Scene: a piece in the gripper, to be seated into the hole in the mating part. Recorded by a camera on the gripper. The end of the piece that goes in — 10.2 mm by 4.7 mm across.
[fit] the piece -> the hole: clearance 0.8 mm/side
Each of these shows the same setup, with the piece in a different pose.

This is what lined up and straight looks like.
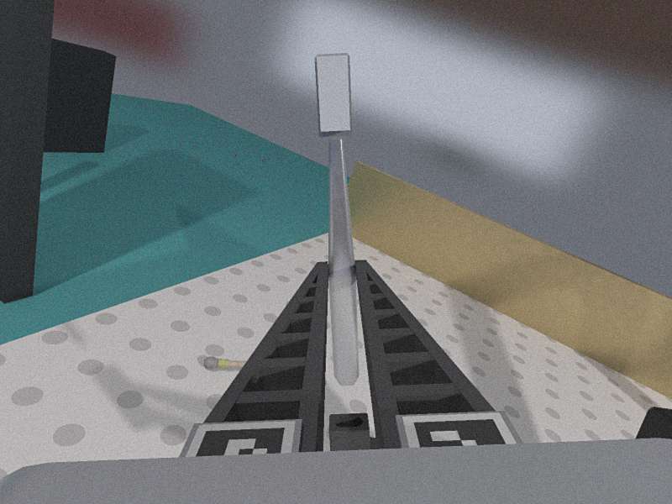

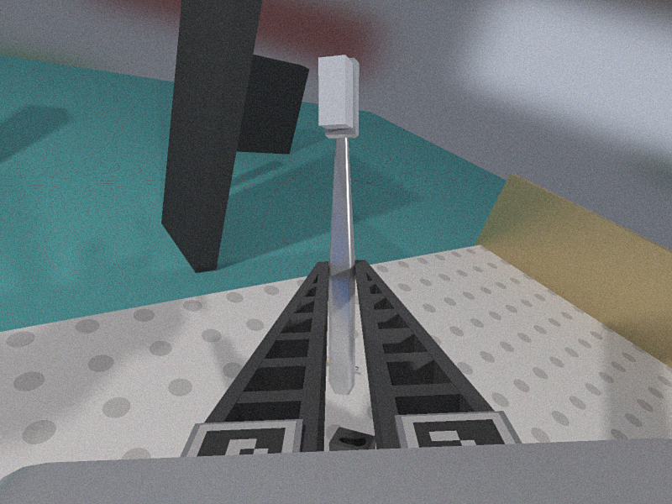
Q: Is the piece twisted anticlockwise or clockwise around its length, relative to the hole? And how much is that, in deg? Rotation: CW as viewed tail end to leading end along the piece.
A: anticlockwise, 5°
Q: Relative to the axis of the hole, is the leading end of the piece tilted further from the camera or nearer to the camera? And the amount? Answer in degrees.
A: nearer, 7°
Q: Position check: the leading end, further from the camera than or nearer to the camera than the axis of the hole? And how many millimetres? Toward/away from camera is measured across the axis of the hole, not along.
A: nearer, 2.8 mm
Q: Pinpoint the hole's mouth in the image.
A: (352, 439)
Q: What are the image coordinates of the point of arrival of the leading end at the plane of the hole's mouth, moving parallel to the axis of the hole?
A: (343, 444)
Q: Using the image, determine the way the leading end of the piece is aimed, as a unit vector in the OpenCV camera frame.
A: [0.00, 0.99, 0.15]
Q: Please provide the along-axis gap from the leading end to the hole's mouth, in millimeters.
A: 23.7 mm
